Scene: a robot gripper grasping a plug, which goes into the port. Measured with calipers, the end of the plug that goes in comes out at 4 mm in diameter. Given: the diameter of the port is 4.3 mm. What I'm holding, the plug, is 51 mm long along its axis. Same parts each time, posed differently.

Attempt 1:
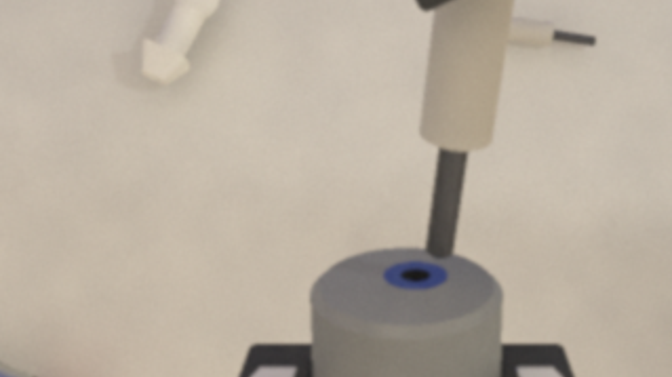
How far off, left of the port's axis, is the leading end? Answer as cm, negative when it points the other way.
-0.32
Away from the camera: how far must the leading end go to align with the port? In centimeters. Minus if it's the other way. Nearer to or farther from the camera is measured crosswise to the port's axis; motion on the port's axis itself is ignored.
0.20
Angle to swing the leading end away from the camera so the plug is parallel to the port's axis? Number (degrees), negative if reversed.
-5.8
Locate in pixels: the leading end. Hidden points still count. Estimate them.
(438, 253)

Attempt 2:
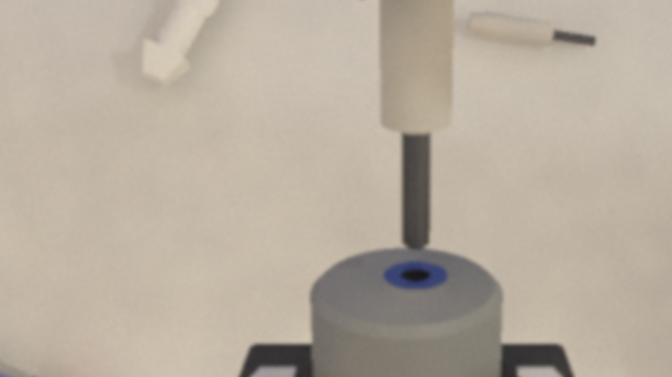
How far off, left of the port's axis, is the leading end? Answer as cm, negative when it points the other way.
0.00
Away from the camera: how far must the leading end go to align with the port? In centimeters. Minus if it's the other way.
0.00
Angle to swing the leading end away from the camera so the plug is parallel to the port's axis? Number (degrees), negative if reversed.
0.0
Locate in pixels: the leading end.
(415, 245)
